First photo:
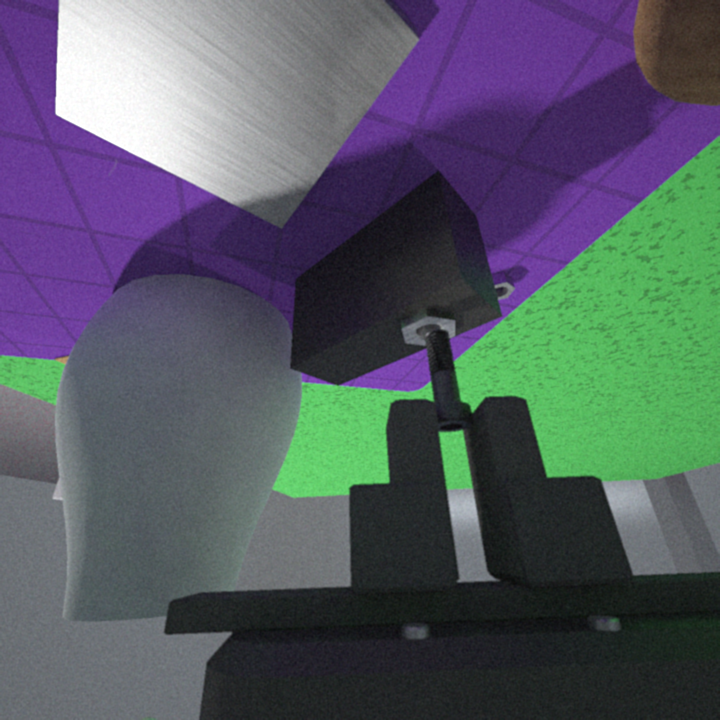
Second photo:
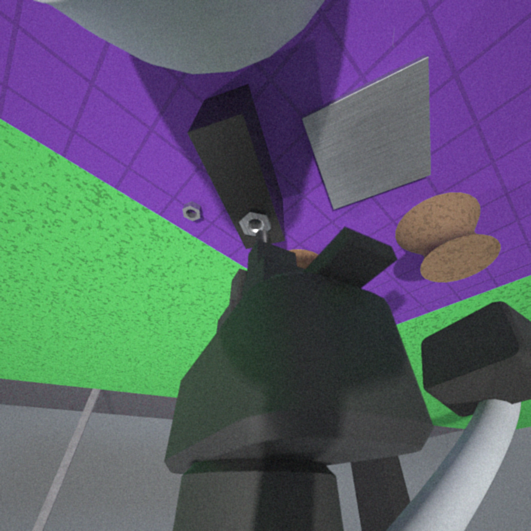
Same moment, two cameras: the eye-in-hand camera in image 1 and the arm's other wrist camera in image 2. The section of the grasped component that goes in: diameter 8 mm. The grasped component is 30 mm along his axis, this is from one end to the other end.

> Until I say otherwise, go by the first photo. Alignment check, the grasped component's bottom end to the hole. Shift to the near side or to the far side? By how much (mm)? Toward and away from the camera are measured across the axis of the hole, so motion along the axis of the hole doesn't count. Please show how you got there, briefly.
The first photo: tip at (436, 334), hole at (429, 332)
The second photo: tip at (262, 233), hole at (255, 225)
Let g be the gap along the axis, d the offset away from the first photo's camera, and s the offset to the right in the first photo
s ≈ 2.3 mm
In the first photo it looks 1.2 mm out along the axis: 0.86 g + 0.51 d - 0.01 s = 1.2
In the second photo it looks 4.4 mm across the axis (right is positive): -0.99 d - 0.13 s = 4.4
Solving: g = 4.2 mm, d = -4.7 mm
Answer: 4.7 mm to the far side
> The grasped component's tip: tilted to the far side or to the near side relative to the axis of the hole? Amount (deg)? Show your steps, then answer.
If it were straight, the grasped component would be seen about 60° from end-on
It's seen about 59° from end-on
Its rear end leans 60 - 59 = 1° to the near side, so its tip points to the far side
Answer: 1° to the far side
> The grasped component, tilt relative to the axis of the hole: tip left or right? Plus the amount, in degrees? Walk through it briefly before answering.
Tip at (436, 334)
30 mm back along its center line: (451, 425)
If it were straight, that would be at (450, 426)
The difference has a component of 0.4 px right
At about 3.65 px/mm, that's 0.4 / 3.65 = 0.1 mm
Its rear end leans asin(0.1 / 30) = 0° that way
Answer: 0°
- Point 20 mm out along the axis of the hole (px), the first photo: (436, 387)
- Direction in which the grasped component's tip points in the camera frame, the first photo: [-0.03, -0.88, 0.47]
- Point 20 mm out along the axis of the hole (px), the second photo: (253, 248)
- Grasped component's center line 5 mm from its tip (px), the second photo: (262, 239)
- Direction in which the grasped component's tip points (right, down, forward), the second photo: [0.00, -0.75, 0.66]
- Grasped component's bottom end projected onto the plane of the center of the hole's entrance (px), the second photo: (262, 229)
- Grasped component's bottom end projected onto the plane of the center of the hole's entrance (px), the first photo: (435, 323)
